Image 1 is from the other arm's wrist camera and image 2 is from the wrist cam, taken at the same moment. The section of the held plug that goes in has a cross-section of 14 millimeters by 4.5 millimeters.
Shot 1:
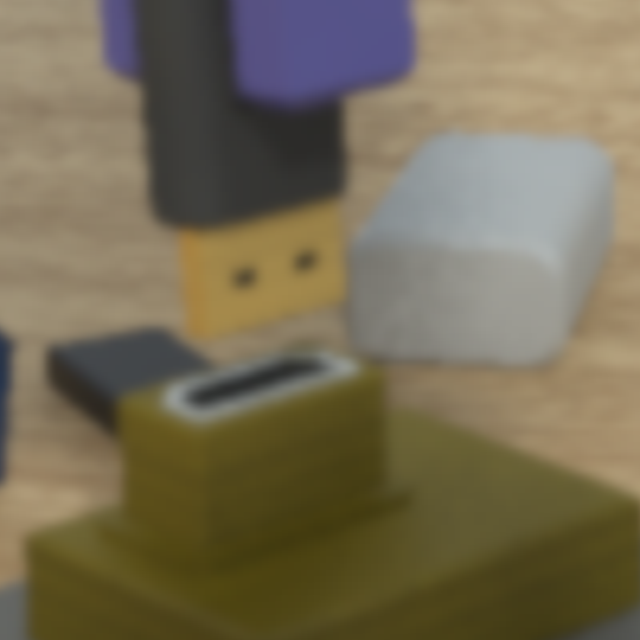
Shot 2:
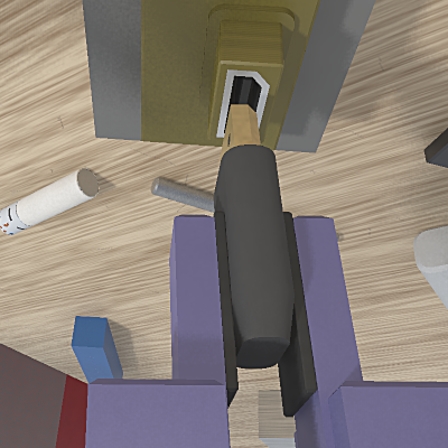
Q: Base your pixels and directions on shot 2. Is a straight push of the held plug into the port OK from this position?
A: No. Swing the held plug's back end 5° left, pivoting on its tip. Move the held plug 0.7 mm right. Then guide it straight in.
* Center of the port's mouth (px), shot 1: (254, 382)
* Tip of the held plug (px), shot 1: (260, 317)
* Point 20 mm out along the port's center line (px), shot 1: (249, 141)
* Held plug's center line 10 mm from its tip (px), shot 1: (251, 195)
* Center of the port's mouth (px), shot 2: (242, 106)
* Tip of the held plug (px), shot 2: (238, 132)
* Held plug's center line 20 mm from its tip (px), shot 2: (248, 234)
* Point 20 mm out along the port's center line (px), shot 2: (241, 203)
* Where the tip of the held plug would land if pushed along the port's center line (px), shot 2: (238, 107)
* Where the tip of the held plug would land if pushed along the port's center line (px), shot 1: (262, 383)
